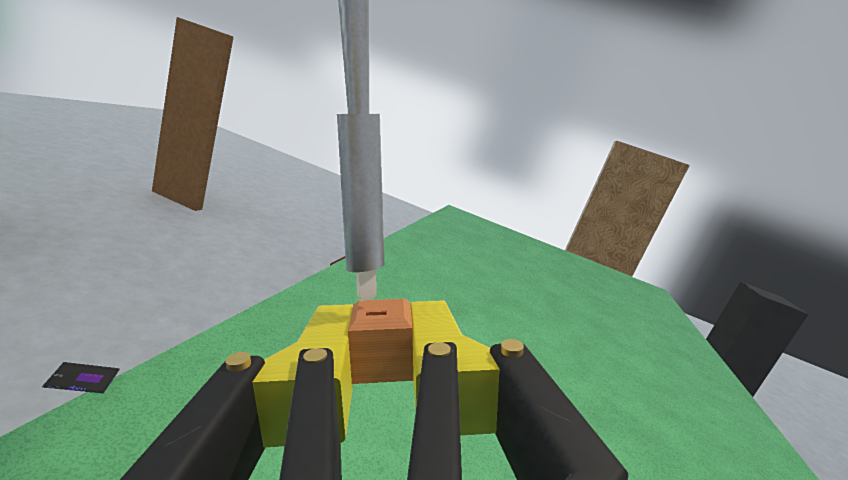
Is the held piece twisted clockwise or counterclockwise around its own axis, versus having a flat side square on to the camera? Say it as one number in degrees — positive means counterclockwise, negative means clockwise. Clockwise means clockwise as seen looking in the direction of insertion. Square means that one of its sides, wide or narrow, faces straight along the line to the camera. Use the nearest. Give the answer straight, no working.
25
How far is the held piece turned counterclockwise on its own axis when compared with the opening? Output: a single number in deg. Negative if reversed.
29
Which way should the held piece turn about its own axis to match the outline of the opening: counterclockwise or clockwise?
Clockwise
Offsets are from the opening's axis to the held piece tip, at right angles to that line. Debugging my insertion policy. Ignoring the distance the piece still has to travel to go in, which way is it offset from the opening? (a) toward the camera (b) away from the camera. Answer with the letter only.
b
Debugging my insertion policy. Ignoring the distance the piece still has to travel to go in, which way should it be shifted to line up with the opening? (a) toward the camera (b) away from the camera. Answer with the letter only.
a
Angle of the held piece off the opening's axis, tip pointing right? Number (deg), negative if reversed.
-1
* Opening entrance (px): (375, 312)
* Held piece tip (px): (367, 298)
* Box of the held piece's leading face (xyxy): [360, 296, 373, 301]
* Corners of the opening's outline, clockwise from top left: (365, 311), (385, 310), (385, 314), (365, 315)
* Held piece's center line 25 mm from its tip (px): (362, 197)
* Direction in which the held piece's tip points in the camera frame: [0.00, 0.95, 0.30]
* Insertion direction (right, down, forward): [0.01, 0.95, 0.30]
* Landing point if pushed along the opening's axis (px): (367, 309)
